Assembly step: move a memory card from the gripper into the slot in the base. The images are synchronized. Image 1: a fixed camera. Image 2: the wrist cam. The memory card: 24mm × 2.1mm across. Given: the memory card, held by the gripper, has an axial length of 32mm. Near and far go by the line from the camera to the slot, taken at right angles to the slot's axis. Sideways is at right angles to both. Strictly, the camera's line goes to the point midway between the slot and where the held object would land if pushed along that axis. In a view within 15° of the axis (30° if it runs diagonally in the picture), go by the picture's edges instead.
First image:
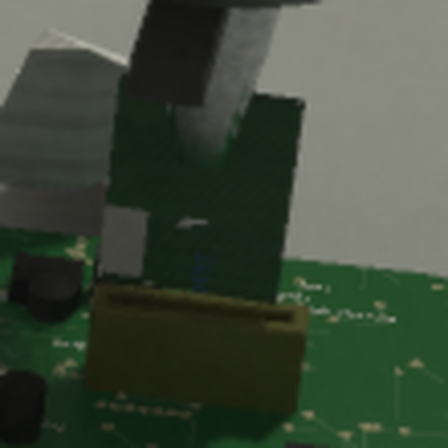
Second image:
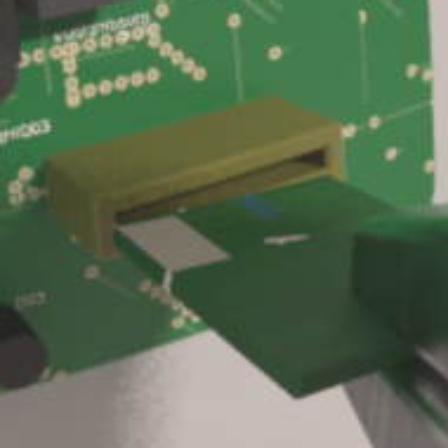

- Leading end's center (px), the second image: [224, 208]
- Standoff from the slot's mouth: 2.9 mm
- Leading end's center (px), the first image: [186, 287]
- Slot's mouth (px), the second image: [228, 192]
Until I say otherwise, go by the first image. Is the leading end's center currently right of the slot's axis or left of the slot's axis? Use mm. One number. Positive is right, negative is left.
-2.1
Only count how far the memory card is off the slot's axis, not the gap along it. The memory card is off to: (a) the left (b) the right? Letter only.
a
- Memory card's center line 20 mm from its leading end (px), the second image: [342, 283]
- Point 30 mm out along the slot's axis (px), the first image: [223, 121]
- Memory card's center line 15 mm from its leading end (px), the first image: [198, 196]
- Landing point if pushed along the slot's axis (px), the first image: [184, 305]
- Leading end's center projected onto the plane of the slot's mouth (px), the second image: [210, 199]
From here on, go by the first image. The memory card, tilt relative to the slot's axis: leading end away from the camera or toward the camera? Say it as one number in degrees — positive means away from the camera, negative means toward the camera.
0.2
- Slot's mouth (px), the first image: [200, 306]
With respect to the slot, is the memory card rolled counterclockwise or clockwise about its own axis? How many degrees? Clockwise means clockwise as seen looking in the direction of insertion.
Clockwise, 4.7°
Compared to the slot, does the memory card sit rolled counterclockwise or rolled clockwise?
Clockwise
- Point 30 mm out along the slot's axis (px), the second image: [414, 303]
